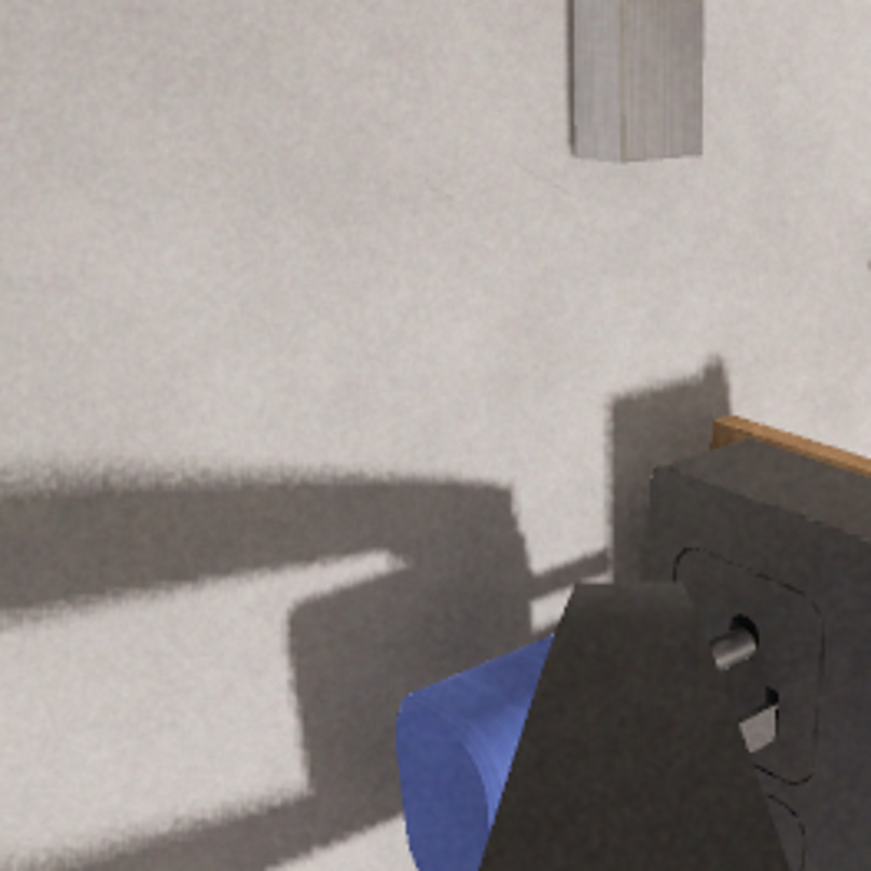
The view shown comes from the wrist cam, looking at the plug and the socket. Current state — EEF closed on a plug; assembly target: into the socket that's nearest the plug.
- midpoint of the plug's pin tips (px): x=743, y=675
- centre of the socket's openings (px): x=742, y=666
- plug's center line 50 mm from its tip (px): x=483, y=802
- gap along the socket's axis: 2.0 mm
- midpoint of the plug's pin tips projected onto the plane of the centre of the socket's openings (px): x=752, y=671

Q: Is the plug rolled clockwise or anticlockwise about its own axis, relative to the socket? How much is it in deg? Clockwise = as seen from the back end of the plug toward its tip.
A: anticlockwise, 0.6°

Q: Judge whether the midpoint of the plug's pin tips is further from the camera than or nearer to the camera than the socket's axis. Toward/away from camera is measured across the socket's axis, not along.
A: nearer

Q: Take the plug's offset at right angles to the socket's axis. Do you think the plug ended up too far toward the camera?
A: Yes
